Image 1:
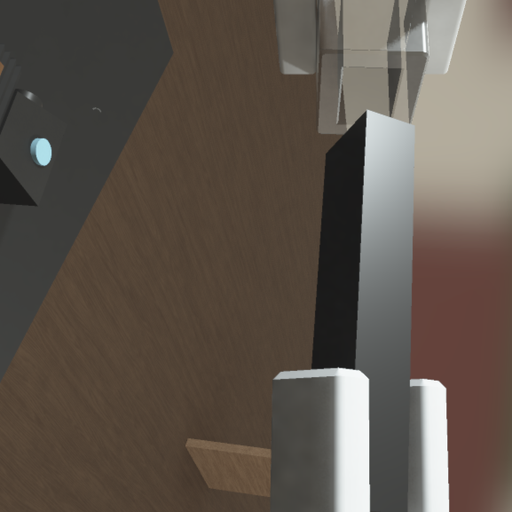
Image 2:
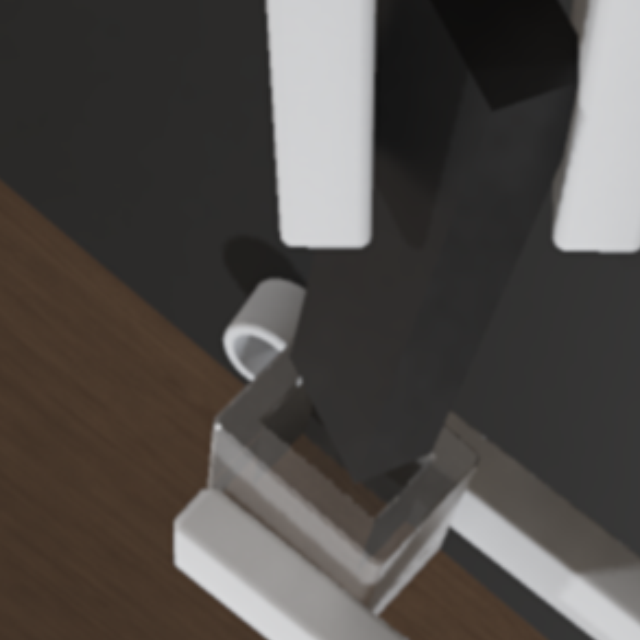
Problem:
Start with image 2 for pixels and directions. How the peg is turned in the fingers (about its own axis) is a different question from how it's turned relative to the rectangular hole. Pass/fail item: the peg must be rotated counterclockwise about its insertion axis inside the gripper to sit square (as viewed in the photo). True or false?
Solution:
False
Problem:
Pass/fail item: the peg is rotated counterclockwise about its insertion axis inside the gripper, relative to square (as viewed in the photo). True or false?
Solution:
True
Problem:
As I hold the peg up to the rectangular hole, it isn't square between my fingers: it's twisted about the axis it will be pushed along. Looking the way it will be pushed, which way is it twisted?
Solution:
Counterclockwise
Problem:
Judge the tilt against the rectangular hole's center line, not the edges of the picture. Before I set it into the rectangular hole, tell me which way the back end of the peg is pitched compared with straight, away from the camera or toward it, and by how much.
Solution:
Away from the camera by 3°
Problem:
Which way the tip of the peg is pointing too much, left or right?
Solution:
It points too much to the left.
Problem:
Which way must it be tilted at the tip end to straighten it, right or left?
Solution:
right
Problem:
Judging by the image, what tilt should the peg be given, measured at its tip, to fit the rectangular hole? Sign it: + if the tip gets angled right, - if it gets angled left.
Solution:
2°
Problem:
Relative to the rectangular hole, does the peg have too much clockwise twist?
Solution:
Yes.
